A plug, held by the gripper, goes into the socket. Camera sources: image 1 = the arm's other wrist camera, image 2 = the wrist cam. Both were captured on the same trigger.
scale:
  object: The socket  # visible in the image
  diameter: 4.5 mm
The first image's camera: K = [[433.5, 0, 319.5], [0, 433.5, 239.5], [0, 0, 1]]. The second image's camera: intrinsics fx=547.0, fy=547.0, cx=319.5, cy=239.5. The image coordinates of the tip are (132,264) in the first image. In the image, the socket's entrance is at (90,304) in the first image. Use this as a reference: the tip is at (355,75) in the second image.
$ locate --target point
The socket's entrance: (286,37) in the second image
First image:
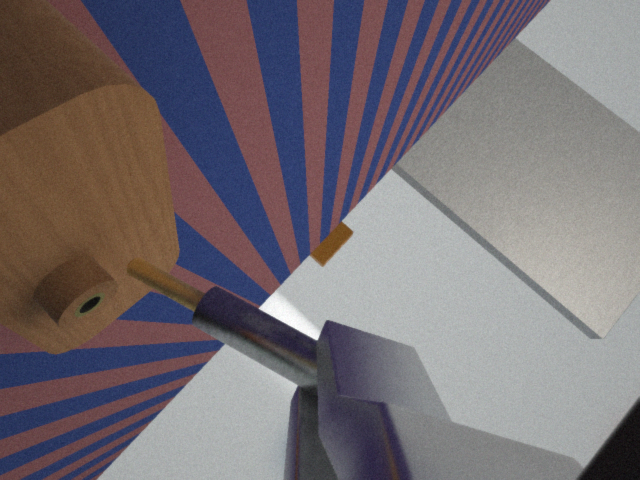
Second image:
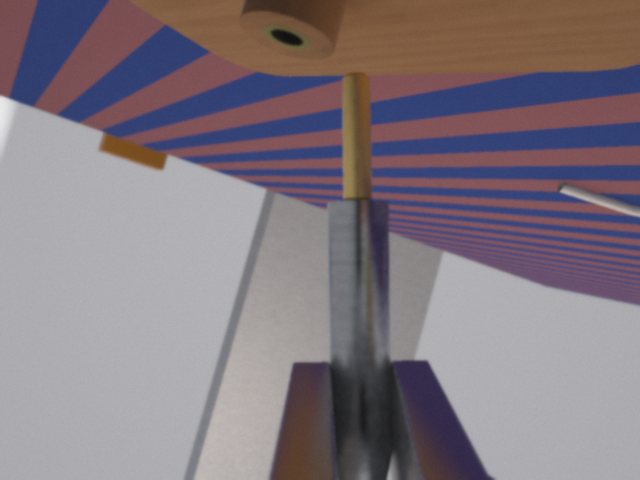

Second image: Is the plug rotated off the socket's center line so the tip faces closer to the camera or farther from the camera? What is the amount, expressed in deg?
0 degrees
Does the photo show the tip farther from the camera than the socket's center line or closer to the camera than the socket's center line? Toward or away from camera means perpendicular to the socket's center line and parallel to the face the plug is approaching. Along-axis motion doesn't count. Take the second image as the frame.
Farther
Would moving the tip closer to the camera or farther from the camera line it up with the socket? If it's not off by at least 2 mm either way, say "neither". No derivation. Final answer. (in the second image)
Closer
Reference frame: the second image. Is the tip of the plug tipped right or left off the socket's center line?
Left
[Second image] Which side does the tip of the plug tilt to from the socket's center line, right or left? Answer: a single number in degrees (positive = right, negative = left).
-17
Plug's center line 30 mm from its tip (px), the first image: (259,335)
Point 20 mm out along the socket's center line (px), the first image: (159,376)
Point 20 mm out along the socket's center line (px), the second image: (244,182)
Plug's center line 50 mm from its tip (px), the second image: (361,431)
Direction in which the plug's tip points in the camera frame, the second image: [-0.02, -1.00, 0.01]
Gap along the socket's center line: 0.001 m
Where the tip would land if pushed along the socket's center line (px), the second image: (356,71)
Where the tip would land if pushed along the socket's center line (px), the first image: (130,263)
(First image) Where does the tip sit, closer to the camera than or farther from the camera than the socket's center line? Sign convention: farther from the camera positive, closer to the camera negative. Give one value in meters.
-0.004
